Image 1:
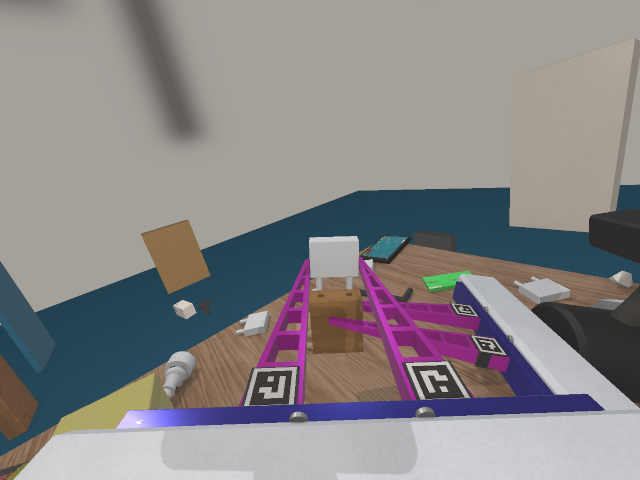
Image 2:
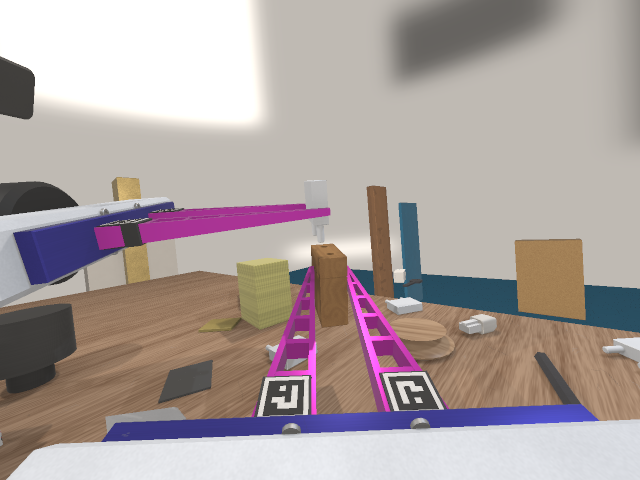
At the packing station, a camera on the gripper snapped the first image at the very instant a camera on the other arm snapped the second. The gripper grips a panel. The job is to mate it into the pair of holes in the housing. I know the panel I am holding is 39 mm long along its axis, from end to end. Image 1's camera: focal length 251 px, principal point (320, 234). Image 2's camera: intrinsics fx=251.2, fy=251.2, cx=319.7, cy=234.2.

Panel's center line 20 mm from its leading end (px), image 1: (333, 264)
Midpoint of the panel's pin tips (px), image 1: (334, 288)
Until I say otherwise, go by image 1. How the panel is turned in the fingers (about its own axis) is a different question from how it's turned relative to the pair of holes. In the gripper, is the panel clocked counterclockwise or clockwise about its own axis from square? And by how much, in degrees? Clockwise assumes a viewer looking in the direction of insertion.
Clockwise, 1 deg
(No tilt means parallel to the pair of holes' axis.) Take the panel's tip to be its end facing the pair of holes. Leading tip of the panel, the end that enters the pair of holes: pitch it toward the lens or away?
Toward the lens
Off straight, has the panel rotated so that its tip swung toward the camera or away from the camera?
Away from the camera
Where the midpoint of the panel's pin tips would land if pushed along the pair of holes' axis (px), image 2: (318, 250)
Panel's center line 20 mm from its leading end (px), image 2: (316, 209)
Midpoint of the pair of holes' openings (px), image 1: (335, 295)
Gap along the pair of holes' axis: 8.7 mm
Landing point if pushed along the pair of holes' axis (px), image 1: (334, 299)
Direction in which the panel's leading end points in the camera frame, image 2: [0.07, 0.97, 0.22]
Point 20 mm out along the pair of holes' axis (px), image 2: (326, 221)
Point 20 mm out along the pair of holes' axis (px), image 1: (333, 271)
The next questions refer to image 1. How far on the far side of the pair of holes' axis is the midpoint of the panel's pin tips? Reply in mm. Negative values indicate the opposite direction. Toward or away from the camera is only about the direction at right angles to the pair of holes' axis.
-5.9
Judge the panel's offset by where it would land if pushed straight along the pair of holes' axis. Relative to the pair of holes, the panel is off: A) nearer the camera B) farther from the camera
A
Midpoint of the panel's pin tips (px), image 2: (318, 238)
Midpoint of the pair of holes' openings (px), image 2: (327, 250)
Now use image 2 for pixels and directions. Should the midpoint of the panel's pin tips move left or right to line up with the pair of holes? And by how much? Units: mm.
Right, 5.9 mm
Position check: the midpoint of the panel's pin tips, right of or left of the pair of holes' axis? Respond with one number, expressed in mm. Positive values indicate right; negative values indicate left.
-5.9
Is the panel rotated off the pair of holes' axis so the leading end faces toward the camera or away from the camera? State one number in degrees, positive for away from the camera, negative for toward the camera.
2
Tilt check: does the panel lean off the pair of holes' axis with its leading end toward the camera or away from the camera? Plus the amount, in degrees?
Away, 2 deg
